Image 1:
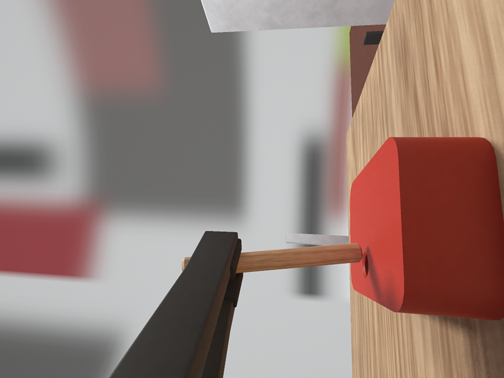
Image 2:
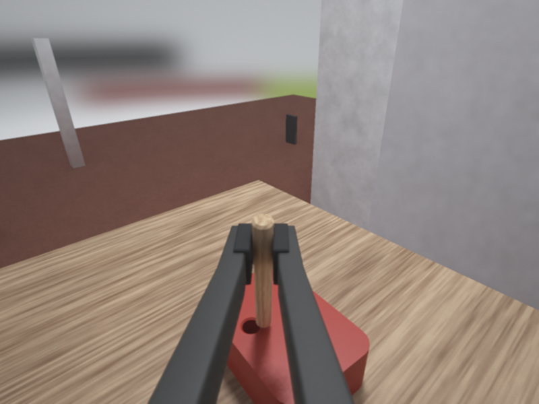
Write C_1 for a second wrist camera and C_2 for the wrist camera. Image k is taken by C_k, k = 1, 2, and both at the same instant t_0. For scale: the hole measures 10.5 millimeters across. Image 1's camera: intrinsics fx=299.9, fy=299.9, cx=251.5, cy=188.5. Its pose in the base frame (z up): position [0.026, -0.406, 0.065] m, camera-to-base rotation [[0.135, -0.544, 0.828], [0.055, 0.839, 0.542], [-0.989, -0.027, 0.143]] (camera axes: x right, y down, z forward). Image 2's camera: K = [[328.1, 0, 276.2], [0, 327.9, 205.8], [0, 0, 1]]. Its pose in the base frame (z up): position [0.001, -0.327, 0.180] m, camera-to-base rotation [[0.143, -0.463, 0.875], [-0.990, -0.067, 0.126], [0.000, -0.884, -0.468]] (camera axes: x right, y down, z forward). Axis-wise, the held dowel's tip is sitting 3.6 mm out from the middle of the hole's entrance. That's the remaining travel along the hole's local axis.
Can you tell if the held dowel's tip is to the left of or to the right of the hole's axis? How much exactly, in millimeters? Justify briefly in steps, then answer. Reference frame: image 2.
Tip at (263,321), hole at (251,325)
Gap along the axis ≈ 3.6 mm
Pushed straight in, it lands at (263,325)
Its miss has a component of 12.7 px to the right
Scale that way ≈ 1.74 px/mm
Offset = 12.7 / 1.74 = 7.3 mm
=> Right, 7.3 mm
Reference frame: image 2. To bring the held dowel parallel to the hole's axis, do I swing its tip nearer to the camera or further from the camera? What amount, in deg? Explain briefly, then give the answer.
If it were straight, the held dowel would be seen about 43° from end-on
It's seen about 28° from end-on
Its tail end leans 43 - 28 = 15° nearer to the camera, so its tip points further from the camera
=> Nearer, 15 degrees
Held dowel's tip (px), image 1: (359,252)
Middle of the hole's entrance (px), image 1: (365,265)
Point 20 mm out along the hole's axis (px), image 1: (322,262)
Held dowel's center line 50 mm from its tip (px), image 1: (254,261)
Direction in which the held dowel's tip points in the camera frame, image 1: [0.99, -0.06, 0.10]
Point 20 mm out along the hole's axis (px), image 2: (249,299)
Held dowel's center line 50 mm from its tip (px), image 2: (263,268)
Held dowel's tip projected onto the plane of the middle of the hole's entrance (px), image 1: (367,252)
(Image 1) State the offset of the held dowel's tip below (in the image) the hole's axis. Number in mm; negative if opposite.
-5.8
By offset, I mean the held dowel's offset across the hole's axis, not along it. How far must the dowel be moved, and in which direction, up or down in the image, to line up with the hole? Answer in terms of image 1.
5.8 mm down
